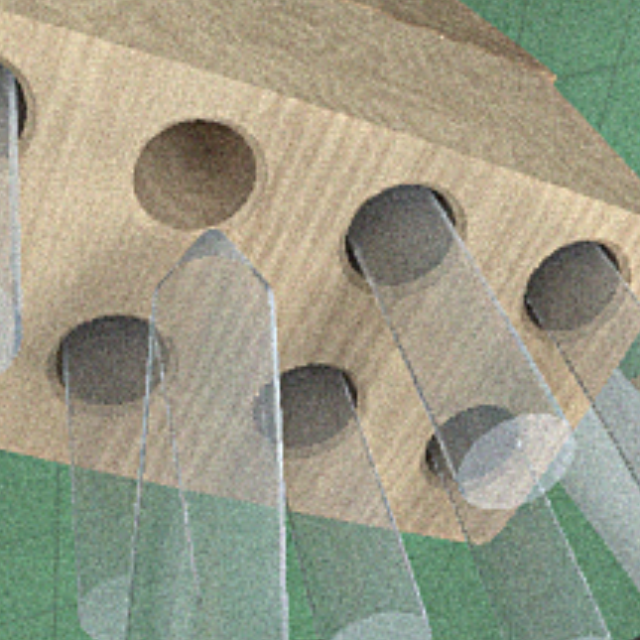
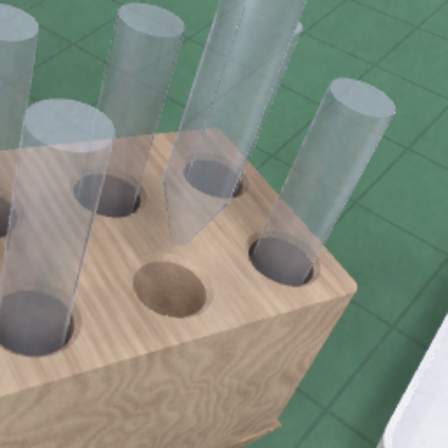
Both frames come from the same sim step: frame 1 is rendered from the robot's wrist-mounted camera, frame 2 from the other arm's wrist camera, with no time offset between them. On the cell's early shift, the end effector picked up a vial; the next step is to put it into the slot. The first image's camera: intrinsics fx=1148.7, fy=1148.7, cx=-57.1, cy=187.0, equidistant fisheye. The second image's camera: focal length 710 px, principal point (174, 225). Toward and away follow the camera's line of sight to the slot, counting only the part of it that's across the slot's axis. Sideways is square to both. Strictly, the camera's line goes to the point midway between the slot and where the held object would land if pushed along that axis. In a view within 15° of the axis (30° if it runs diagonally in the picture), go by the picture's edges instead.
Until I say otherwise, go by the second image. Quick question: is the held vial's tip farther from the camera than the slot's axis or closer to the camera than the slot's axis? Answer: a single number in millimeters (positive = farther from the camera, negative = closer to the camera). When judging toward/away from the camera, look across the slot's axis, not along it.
0.6
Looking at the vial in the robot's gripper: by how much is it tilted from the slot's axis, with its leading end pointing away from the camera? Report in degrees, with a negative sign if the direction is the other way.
-10
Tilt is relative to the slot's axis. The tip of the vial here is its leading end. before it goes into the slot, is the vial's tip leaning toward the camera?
yes
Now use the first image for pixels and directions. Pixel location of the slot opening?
(196, 181)
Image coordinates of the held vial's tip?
(213, 240)
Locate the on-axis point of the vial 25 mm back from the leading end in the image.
(213, 346)
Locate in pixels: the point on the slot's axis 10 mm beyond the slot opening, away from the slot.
(205, 211)
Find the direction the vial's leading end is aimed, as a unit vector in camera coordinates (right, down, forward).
[0.19, -0.55, 0.81]
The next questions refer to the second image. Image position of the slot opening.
(171, 284)
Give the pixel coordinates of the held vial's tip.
(178, 241)
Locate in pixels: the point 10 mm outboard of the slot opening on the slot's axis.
(180, 258)
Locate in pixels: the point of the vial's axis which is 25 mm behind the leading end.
(207, 159)
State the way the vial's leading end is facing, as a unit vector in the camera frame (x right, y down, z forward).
[-0.28, 0.82, 0.49]
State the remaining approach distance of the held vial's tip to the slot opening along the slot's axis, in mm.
15.2 mm
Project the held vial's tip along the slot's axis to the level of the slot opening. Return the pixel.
(164, 280)
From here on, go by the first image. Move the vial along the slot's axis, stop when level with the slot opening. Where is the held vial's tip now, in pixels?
(198, 192)
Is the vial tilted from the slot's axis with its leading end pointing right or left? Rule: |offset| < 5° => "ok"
Right
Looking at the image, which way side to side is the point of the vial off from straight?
Right
